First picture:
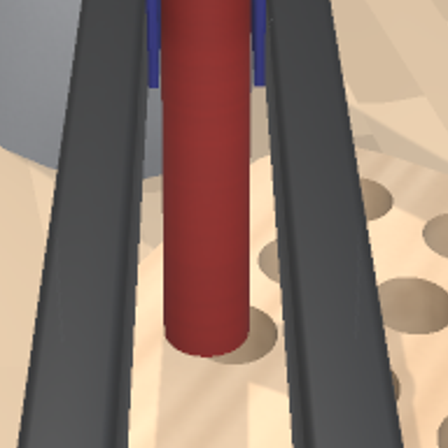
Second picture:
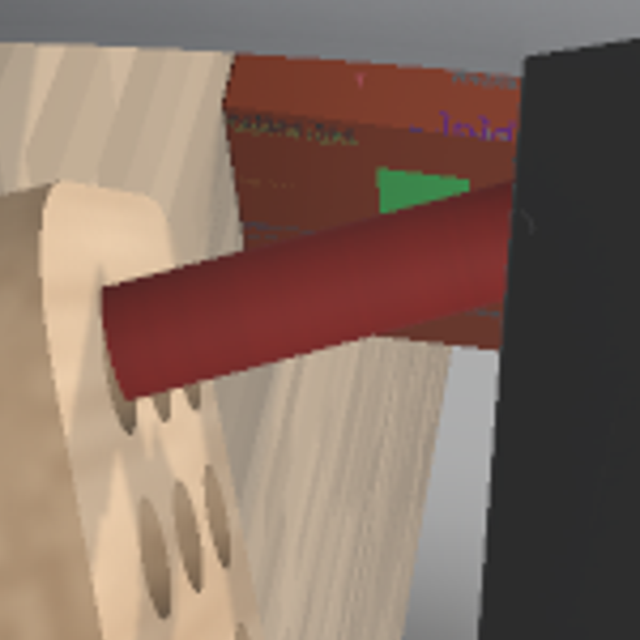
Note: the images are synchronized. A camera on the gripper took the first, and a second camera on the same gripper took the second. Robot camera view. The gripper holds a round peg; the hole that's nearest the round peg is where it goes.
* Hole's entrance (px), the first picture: (233, 333)
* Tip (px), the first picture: (206, 329)
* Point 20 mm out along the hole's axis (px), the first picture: (232, 141)
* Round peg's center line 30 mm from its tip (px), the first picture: (205, 24)
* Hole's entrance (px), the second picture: (119, 375)
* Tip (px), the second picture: (115, 344)
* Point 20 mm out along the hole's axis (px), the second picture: (409, 307)
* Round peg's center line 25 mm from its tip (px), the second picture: (477, 248)
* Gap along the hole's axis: 0.4 mm
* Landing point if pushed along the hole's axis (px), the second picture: (109, 345)
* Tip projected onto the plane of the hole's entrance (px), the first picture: (206, 333)

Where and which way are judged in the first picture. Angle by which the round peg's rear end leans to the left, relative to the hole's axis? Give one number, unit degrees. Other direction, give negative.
-0.4

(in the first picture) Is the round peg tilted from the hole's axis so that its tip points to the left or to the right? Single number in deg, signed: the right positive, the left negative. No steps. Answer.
-0.4

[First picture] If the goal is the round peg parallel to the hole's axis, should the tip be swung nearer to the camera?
No

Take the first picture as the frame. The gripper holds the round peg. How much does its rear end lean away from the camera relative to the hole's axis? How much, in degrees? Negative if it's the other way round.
+4.0

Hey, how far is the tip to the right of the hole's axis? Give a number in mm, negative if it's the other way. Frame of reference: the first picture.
-2.5

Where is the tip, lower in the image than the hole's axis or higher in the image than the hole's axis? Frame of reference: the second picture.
Higher

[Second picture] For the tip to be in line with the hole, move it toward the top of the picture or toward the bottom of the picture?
Down
